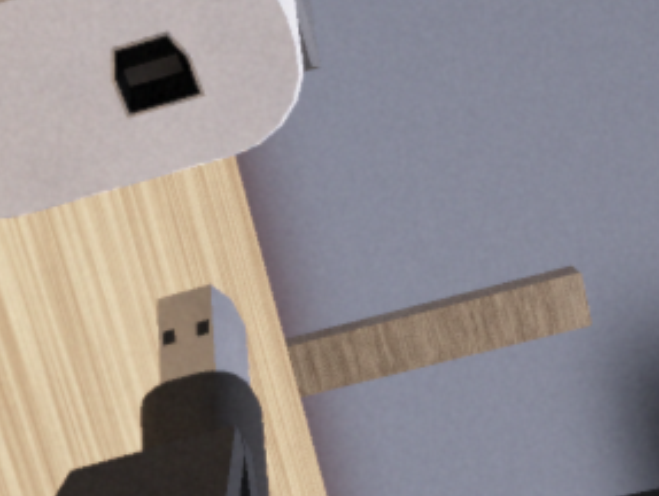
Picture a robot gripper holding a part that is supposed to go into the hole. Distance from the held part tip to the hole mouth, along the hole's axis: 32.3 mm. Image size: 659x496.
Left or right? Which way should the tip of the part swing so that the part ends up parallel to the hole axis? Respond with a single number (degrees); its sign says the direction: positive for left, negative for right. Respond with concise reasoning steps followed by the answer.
Tip at [196, 312]
10 mm back along its center line: [200, 389]
If it were straight, that would be at [198, 379]
The difference has a component of 2.6 px right
At about 10.33 px/mm, that's 2.6 / 10.33 = 0.3 mm
Its rear end leans asin(0.3 / 10) = 2° that way, so its tip points left
Answer: -2
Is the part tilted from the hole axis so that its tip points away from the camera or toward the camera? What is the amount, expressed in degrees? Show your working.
If it were straight, the part would be seen about 40° from end-on
It's seen about 48° from end-on
Its rear end leans 48 - 40 = 8° away from the camera, so its tip points toward the camera
Answer: Toward, 8 degrees
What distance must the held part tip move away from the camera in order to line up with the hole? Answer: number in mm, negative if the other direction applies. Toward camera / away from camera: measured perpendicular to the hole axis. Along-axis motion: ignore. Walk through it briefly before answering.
Tip at [196, 312], hole at [153, 74]
Gap along the axis ≈ 32.3 mm
Pushed straight in, it lands at [193, 136]
Its miss has a component of 61.4 px away from the camera
Scale that way ≈ 7.7 px/mm
Offset = 61.4 / 7.7 = 8.0 mm
Answer: -8.0
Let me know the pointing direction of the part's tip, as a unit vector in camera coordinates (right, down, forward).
[-0.07, -0.82, 0.56]
